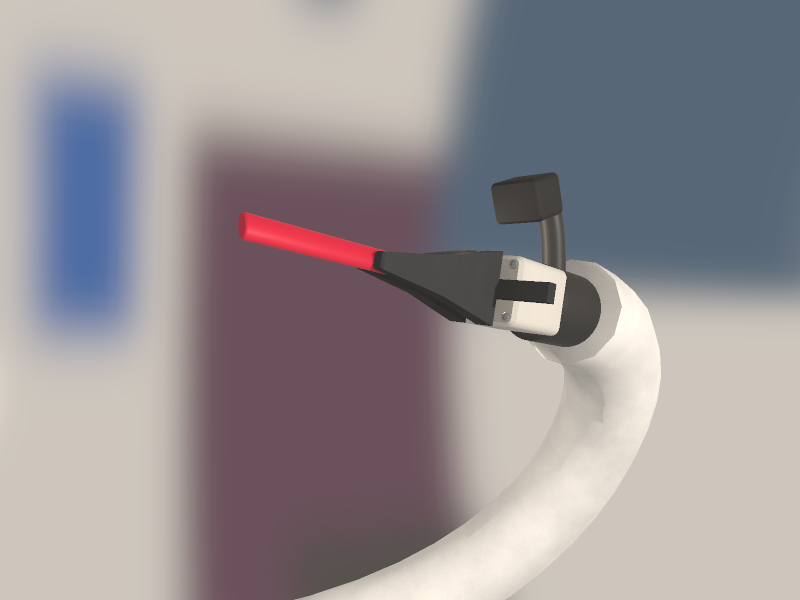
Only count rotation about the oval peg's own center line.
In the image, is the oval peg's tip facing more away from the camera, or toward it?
toward

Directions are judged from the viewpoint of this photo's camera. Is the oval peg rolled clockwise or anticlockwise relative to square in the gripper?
anticlockwise
